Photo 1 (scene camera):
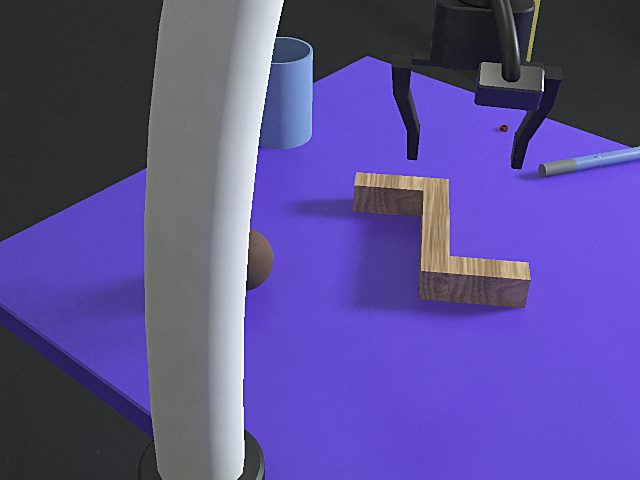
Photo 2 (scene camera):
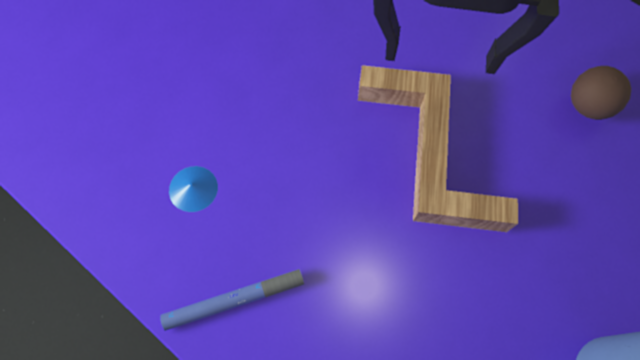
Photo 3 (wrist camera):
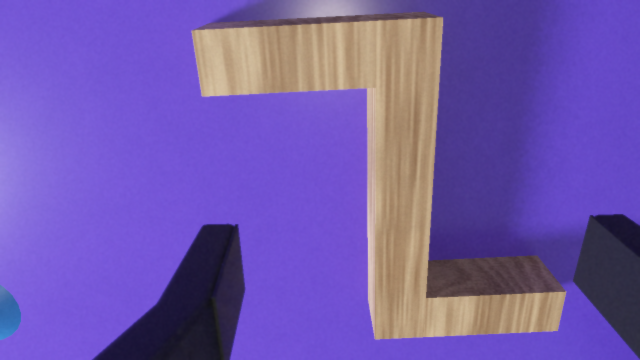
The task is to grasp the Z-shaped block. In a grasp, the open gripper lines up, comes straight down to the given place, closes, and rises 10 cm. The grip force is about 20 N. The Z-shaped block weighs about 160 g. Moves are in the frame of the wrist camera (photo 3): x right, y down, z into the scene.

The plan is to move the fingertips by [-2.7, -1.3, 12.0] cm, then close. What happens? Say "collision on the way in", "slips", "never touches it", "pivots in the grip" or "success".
collision on the way in

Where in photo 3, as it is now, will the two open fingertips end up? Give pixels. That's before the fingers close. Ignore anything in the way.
[230, 191] and [389, 187]

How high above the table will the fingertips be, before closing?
1.0 cm
